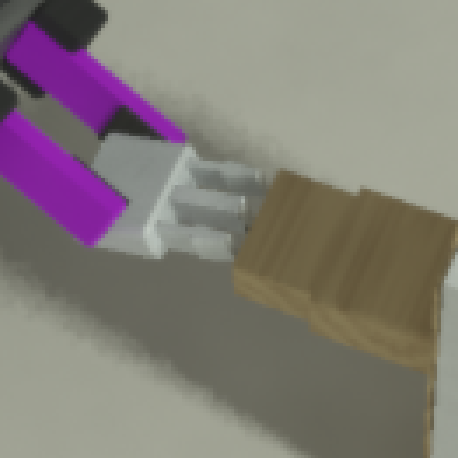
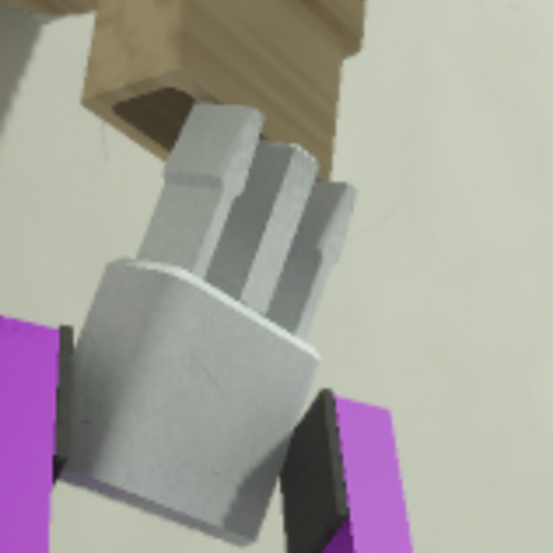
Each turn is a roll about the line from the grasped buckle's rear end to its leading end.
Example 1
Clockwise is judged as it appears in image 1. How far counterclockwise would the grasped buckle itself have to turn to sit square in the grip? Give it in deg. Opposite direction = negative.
-30

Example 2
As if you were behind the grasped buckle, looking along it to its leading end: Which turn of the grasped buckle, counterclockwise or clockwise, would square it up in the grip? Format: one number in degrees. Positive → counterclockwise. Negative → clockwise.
30
